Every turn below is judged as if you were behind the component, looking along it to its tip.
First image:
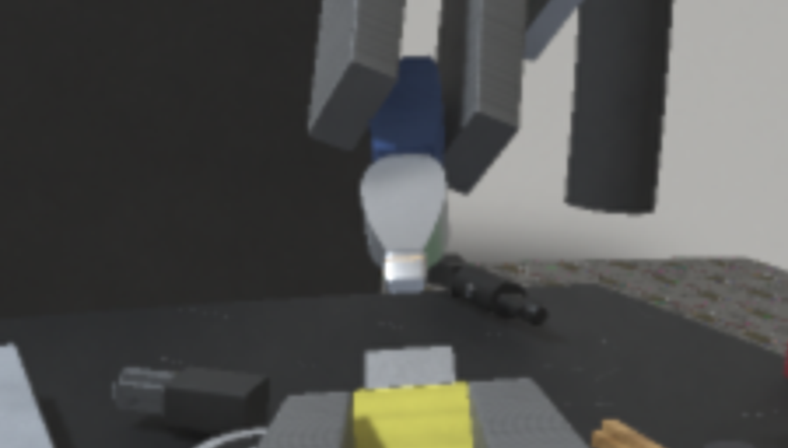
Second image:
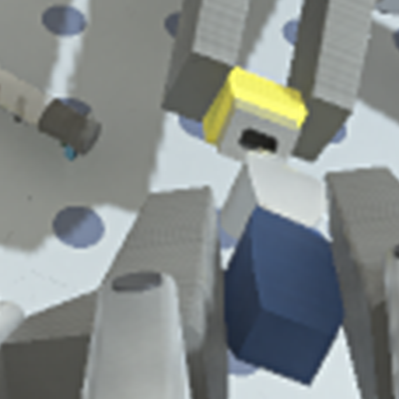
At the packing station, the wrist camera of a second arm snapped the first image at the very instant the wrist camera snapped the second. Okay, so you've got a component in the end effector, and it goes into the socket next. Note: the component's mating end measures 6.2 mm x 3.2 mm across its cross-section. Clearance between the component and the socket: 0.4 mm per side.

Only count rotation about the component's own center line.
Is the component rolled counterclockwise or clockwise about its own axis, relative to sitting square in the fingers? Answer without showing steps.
clockwise
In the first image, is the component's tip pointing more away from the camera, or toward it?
toward
